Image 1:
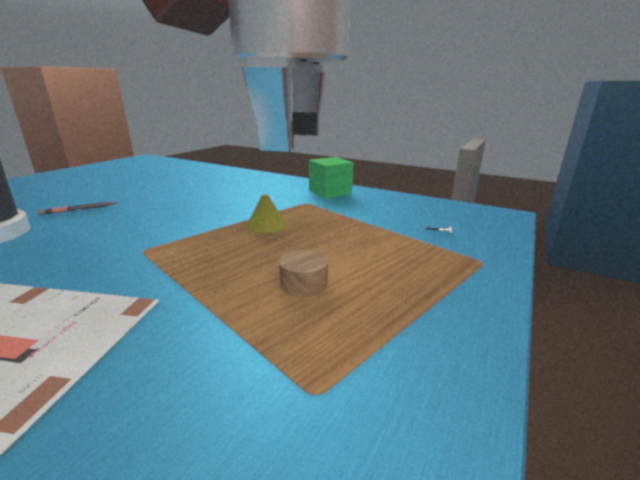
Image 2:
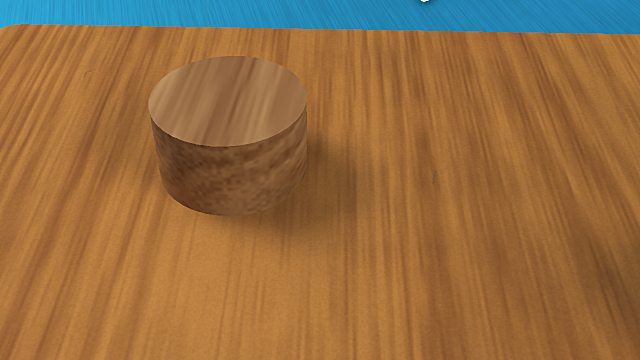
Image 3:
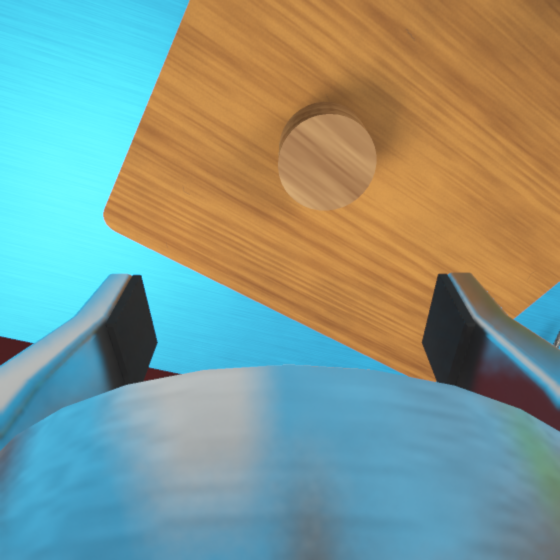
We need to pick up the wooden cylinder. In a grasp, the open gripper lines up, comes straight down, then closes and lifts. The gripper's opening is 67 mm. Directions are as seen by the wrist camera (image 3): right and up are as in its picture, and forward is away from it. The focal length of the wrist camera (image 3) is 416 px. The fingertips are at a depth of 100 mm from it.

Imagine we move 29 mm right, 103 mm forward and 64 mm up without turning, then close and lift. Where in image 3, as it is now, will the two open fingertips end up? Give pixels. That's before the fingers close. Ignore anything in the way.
[274, 164] and [411, 163]

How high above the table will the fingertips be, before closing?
12 mm

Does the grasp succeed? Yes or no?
Yes
